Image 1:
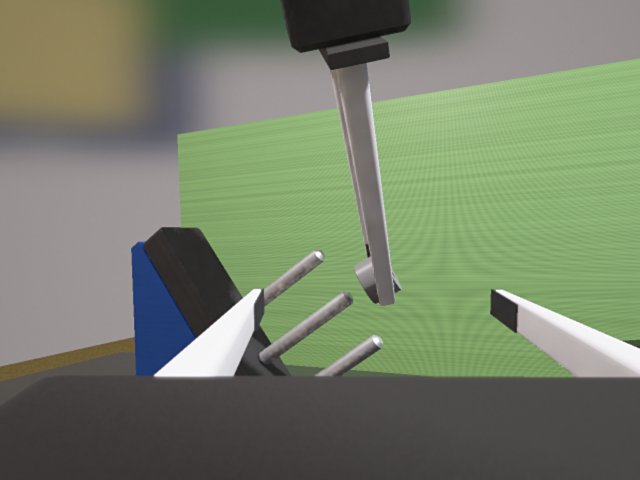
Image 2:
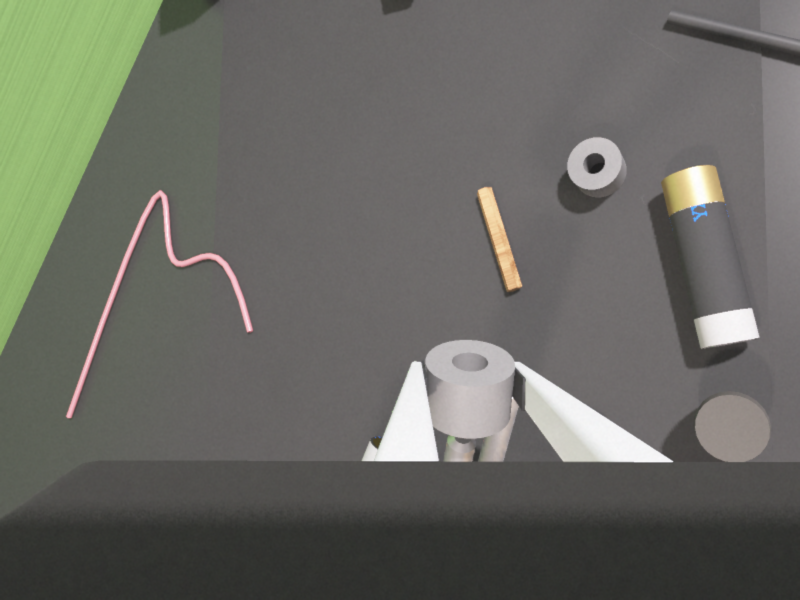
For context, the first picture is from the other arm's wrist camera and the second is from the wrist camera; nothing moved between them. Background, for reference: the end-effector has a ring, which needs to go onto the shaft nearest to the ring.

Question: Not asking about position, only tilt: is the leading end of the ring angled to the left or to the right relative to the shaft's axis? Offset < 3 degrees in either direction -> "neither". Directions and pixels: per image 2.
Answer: Right

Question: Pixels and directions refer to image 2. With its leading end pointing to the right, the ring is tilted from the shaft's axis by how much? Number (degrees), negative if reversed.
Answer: +7

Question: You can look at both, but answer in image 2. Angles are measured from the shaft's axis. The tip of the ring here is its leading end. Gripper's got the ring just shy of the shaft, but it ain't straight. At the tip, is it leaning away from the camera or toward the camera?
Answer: Toward

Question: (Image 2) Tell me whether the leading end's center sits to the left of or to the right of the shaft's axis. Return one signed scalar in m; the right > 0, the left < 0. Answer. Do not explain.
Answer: 0.000

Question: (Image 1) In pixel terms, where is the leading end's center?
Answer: (364, 285)

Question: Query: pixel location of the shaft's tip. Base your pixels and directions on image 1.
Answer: (350, 295)

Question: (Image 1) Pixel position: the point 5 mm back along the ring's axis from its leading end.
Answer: (373, 280)

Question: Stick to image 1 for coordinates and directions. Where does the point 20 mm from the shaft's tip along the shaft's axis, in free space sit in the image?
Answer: (380, 273)

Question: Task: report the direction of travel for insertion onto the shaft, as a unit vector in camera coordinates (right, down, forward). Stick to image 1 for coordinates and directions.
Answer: [-0.75, 0.59, 0.31]

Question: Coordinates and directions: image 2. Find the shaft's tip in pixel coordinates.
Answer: (462, 437)

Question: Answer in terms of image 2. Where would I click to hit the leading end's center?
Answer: (467, 412)

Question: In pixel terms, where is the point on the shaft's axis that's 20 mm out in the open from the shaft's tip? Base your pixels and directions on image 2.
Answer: (474, 384)

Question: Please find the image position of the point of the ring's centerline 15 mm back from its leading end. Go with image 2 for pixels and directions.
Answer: (469, 363)

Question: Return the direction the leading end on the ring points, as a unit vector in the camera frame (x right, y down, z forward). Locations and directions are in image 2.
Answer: [0.00, 0.90, 0.44]

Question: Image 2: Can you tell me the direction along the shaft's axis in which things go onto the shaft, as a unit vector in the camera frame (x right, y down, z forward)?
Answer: [-0.09, 0.80, 0.59]

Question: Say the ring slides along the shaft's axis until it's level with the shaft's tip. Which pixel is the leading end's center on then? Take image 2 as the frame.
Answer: (461, 437)

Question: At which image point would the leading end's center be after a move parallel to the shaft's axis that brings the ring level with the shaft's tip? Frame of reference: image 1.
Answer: (350, 295)

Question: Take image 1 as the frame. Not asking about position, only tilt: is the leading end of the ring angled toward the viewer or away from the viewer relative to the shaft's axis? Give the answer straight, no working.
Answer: Toward

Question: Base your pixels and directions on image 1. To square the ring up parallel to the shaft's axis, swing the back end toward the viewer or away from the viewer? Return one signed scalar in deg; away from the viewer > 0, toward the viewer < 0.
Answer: -10
